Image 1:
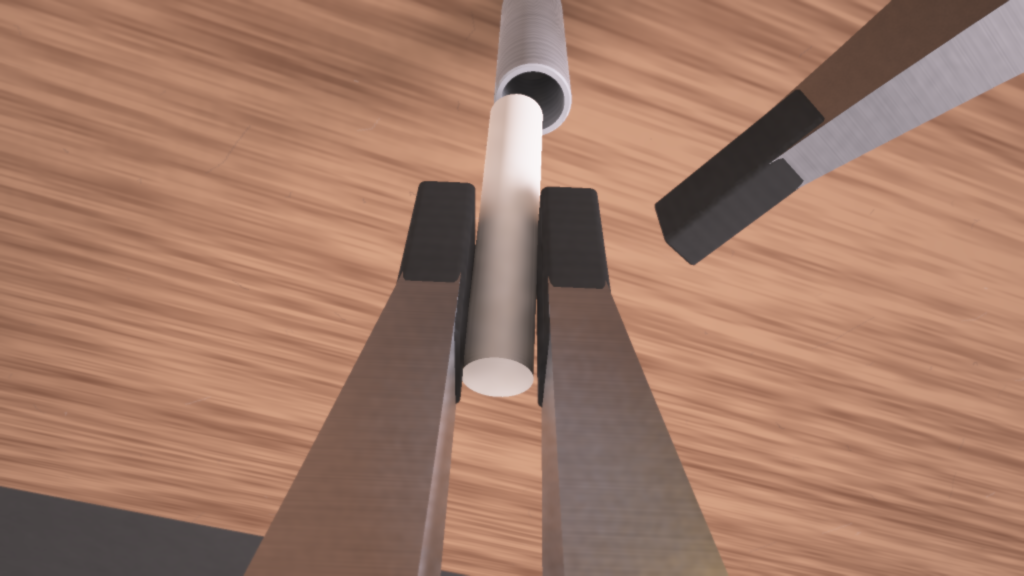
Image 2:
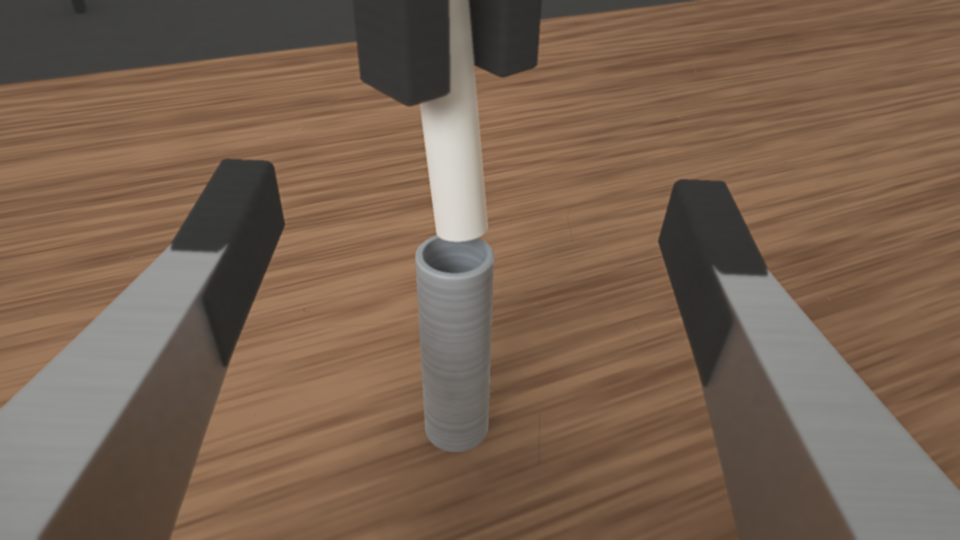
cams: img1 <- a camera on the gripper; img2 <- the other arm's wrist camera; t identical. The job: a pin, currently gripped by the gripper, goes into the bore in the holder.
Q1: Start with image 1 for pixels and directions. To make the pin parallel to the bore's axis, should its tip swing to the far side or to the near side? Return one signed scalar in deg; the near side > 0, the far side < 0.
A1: -10

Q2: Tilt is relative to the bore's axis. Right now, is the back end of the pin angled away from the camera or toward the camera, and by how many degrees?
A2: Away from the camera, 10 degrees

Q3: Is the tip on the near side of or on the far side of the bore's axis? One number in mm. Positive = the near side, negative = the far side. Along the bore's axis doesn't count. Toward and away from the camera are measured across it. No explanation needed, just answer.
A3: -1.4

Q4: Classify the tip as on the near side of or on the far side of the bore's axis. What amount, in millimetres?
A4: 1.4 mm to the far side

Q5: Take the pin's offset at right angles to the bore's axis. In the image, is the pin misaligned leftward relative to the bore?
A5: Yes

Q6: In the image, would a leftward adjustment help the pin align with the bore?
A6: No

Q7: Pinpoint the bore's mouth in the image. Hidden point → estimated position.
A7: [532, 102]

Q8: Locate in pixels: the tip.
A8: [516, 116]

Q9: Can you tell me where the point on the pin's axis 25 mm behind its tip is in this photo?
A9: [509, 204]

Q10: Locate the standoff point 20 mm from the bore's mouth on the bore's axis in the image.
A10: [533, 151]

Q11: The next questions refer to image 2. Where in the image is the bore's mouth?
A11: [454, 253]

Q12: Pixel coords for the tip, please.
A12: [462, 229]

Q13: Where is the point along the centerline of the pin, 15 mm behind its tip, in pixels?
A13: [454, 156]

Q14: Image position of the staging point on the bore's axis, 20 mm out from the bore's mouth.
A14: [453, 162]

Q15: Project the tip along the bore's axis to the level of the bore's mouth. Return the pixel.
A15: [462, 244]

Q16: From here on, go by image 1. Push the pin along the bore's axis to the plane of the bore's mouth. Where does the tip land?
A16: [516, 108]
